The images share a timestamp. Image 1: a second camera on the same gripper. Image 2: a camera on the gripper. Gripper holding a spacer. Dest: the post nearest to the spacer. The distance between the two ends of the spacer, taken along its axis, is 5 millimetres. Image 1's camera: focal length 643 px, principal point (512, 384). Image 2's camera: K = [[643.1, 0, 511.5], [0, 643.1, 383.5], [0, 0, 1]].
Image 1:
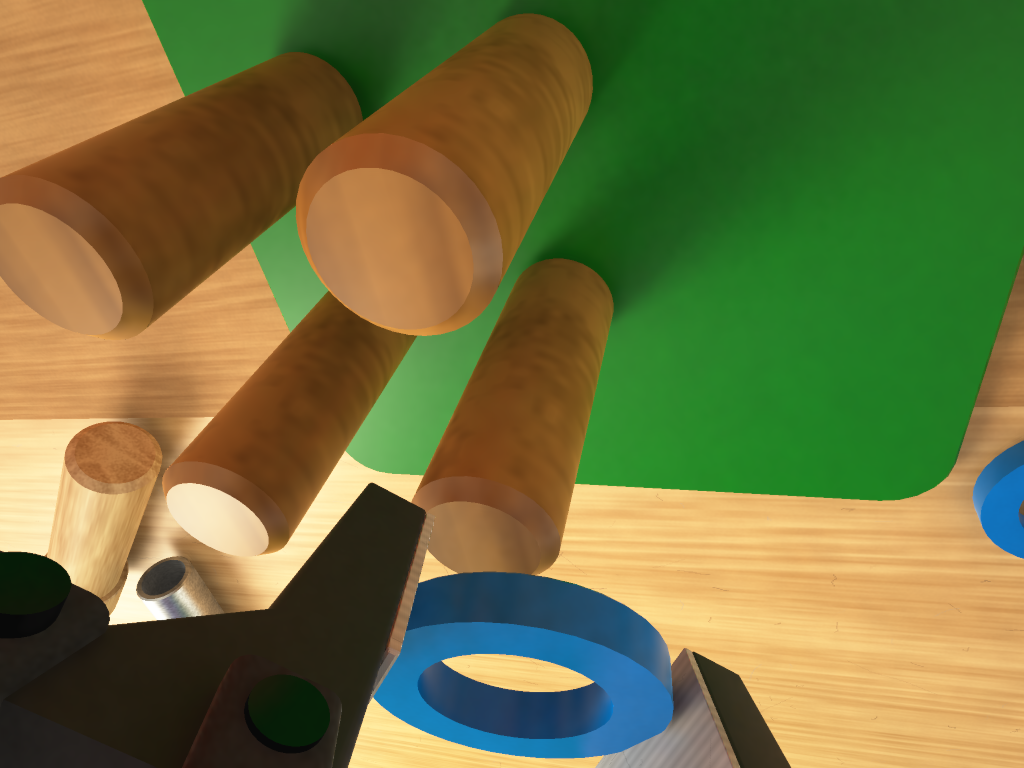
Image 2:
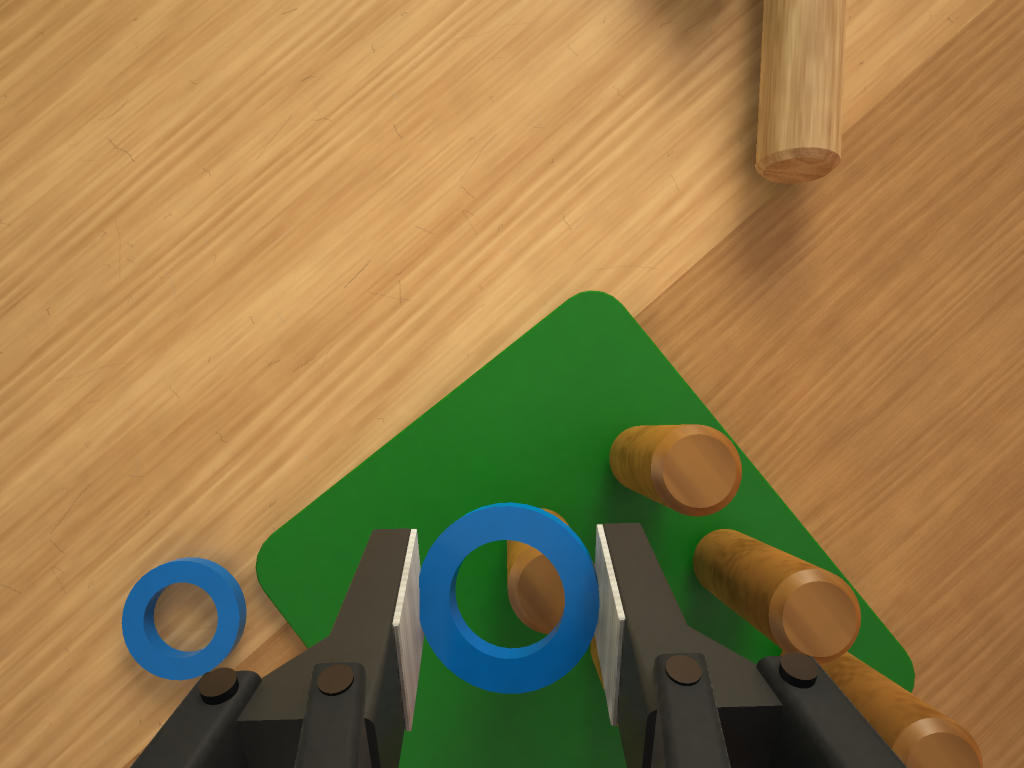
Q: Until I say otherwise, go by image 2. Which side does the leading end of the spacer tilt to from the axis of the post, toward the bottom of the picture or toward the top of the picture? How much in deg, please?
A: 1 degree up
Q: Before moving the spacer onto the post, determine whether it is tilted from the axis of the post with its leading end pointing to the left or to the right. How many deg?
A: 8 degrees right
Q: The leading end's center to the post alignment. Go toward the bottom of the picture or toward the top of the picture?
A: down
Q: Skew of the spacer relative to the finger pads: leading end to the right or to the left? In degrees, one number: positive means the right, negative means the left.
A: 8
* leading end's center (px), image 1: (519, 651)
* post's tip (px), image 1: (479, 544)
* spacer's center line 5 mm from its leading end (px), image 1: (514, 696)
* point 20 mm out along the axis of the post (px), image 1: (421, 710)
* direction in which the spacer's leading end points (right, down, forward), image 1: [0.12, -0.67, 0.74]
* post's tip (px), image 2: (554, 589)
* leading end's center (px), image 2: (510, 591)
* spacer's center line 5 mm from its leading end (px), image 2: (506, 598)
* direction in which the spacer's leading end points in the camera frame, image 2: [0.12, 0.06, 0.99]
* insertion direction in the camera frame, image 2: [-0.01, 0.07, 1.00]
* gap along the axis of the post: 8.8 mm
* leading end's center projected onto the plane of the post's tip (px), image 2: (509, 580)
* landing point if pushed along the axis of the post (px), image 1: (535, 585)
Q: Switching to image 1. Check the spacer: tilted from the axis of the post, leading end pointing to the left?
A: yes
